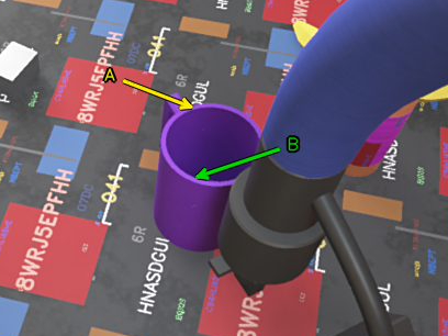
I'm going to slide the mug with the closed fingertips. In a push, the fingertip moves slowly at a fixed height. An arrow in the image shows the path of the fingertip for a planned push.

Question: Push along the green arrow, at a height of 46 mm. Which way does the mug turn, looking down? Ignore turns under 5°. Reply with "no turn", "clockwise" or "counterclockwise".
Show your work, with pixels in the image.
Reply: The push goes from (278, 149) to (197, 176).
In the image, it goes mostly left.
The center of mass is at (200, 180).
The push's line passes through the center of mass.
Pushing left, through the center of mass, slides it with almost no turn.
Answer: no turn
